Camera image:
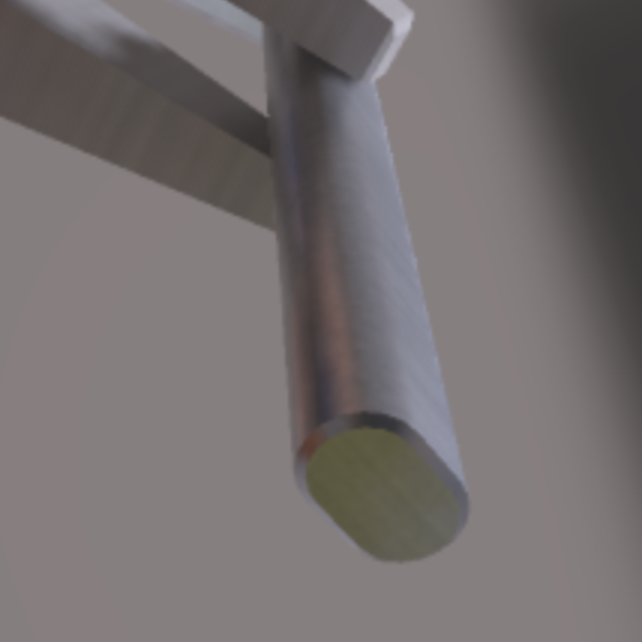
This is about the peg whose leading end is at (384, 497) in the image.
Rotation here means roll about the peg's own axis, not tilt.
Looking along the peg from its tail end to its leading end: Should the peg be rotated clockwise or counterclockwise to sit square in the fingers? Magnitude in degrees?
Clockwise, 25 degrees

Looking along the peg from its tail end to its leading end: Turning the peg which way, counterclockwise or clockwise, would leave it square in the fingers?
Clockwise

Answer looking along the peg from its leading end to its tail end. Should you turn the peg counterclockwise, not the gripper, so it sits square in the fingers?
Yes

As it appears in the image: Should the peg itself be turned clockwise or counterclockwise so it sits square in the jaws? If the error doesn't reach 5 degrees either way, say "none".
Counterclockwise
